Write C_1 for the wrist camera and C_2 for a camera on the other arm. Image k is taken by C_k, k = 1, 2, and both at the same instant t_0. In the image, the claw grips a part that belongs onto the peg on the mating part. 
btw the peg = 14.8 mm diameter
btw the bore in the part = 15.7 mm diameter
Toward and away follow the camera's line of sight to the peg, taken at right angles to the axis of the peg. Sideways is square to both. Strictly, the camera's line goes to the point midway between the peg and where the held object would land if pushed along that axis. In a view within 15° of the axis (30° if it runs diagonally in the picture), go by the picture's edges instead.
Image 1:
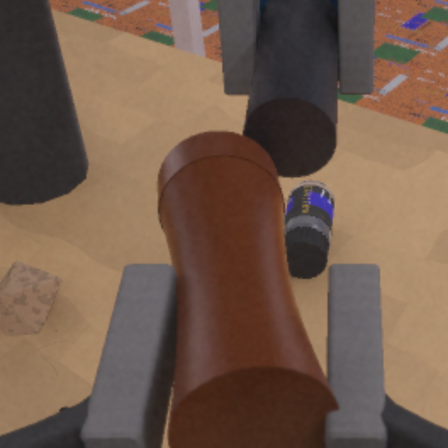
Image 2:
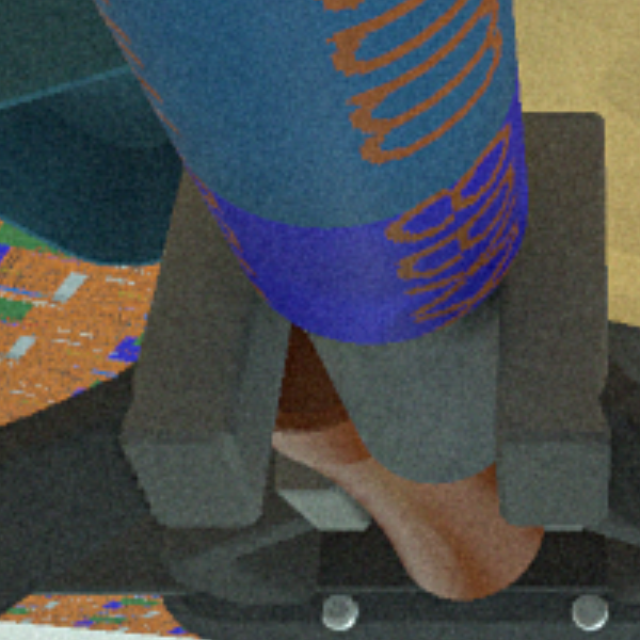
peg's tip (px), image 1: (289, 139)
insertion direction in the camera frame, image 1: [0.01, -0.71, 0.71]

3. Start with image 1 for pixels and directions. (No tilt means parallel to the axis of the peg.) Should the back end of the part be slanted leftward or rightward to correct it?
It should be slanted leftward.

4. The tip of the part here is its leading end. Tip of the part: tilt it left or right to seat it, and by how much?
Right by 10°

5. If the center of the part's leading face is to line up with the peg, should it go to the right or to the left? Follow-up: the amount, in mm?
right, 10.1 mm

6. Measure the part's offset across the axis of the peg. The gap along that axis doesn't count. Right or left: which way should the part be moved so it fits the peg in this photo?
right
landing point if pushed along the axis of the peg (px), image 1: (220, 176)
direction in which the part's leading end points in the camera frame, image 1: [-0.19, -0.61, 0.77]

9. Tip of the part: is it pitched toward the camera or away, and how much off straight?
Away, 9°

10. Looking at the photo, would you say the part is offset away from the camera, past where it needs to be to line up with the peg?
Yes

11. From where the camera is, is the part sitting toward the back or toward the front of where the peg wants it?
back
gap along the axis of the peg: 2.3 mm
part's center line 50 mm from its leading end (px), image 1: (252, 406)
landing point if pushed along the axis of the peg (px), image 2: (309, 323)
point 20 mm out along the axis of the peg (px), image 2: (456, 458)
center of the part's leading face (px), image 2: (313, 331)
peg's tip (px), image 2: (438, 399)
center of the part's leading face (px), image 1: (218, 184)

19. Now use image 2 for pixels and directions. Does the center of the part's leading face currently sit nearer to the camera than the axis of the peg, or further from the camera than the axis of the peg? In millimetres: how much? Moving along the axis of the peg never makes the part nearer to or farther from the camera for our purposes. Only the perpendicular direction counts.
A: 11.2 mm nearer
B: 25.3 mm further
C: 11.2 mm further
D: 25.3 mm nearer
C

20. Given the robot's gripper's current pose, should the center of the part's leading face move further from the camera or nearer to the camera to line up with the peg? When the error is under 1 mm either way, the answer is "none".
nearer
